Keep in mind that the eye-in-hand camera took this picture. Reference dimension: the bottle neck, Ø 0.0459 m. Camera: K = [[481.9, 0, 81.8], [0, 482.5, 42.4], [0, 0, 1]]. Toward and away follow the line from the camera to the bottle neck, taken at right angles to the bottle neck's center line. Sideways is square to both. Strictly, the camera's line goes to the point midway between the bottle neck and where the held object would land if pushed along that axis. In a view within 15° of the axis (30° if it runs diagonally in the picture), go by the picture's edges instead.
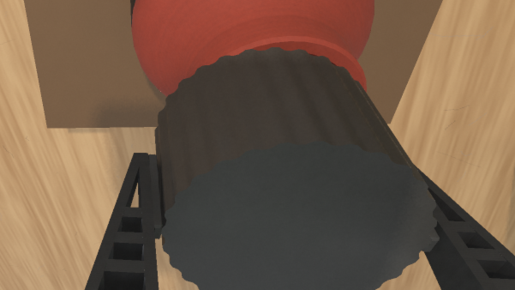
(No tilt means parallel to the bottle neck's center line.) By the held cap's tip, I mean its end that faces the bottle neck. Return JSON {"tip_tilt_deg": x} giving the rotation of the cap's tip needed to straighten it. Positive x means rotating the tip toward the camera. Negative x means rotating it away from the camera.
{"tip_tilt_deg": 5}
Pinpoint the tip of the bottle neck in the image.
[276, 106]
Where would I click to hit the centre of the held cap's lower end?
[258, 133]
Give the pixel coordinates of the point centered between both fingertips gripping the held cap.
[268, 164]
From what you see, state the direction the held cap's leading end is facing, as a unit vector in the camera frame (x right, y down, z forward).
[0.09, -0.53, 0.84]
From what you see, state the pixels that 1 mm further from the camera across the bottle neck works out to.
2.6
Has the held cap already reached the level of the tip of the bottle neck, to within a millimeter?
No
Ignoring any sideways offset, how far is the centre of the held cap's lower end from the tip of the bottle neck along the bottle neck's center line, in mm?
9.5 mm
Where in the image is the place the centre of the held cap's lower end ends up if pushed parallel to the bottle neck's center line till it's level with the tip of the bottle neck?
[250, 107]
